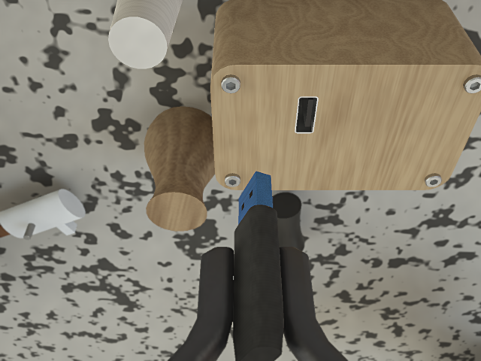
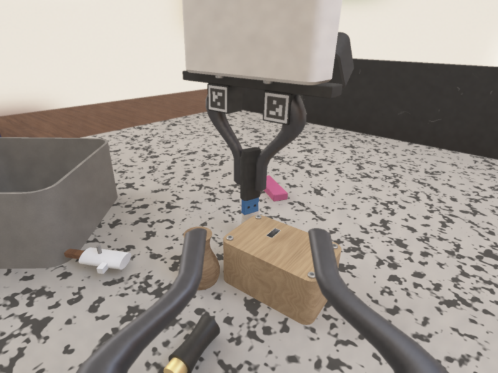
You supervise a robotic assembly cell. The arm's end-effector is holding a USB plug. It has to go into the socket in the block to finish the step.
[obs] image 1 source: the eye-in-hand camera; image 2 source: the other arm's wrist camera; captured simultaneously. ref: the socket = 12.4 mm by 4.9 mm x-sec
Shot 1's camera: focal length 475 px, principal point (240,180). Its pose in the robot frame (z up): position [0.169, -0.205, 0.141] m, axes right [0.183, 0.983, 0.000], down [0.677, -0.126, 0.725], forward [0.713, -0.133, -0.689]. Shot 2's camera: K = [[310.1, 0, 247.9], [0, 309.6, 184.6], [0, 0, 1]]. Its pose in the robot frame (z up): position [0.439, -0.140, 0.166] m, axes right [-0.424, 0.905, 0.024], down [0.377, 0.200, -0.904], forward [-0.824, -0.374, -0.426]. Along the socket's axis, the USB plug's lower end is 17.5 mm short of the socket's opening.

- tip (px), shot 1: (254,186)
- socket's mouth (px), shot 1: (306,115)
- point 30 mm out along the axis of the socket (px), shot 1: (318,195)
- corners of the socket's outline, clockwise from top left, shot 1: (299,97), (317,97), (312,132), (295,132)
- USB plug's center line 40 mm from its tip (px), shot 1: (257,326)
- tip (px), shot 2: (249,212)
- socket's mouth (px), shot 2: (273,233)
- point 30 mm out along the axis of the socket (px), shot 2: (275,197)
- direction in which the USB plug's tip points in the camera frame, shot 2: [-0.02, 0.90, 0.43]
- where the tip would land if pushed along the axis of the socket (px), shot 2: (249,232)
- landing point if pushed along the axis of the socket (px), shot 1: (253,143)
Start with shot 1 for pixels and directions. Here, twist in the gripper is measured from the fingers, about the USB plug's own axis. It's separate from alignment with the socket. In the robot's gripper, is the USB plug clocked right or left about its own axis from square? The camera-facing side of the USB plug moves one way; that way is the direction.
right
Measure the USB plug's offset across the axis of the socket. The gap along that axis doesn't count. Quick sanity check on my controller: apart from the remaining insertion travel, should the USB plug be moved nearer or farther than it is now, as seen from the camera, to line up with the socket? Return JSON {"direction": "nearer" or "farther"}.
{"direction": "nearer"}
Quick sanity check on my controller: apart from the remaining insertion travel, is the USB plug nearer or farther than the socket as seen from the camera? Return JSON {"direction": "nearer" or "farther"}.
{"direction": "farther"}
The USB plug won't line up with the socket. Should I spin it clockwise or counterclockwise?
Spin it 23° counterclockwise.
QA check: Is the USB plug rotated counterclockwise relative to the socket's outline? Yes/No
No
